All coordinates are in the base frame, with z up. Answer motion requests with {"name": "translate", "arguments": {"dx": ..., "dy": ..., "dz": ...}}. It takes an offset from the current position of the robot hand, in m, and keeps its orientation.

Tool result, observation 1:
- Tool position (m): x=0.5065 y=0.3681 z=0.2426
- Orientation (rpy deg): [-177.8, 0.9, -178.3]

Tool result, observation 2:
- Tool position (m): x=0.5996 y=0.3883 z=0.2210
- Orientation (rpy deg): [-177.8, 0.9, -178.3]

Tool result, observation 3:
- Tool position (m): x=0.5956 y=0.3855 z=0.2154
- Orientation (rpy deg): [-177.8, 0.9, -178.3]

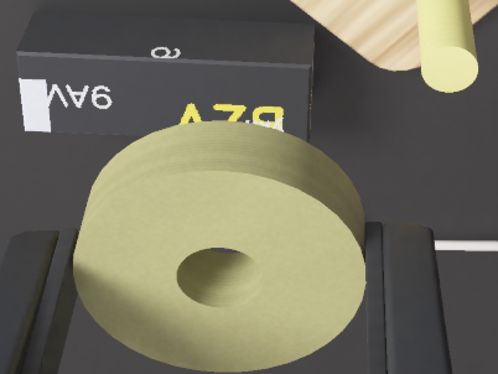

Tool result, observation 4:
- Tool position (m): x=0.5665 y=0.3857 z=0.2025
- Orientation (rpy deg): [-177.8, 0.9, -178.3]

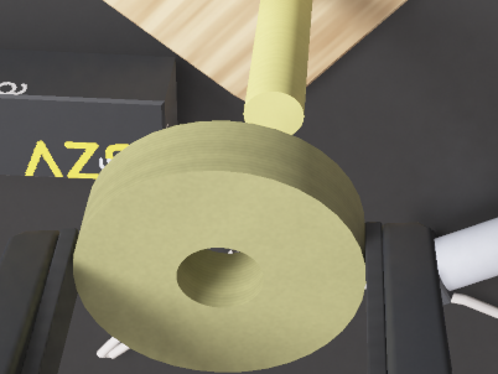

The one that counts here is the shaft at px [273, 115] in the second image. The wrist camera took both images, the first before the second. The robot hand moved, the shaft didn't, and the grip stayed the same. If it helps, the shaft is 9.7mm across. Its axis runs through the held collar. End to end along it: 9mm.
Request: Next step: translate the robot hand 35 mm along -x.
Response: {"name": "translate", "arguments": {"dx": -0.0350, "dy": 0.0000, "dz": 0.0000}}
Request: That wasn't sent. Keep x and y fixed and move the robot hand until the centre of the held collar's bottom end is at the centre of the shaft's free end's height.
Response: {"name": "translate", "arguments": {"dx": 0.0000, "dy": 0.0000, "dz": -0.0252}}
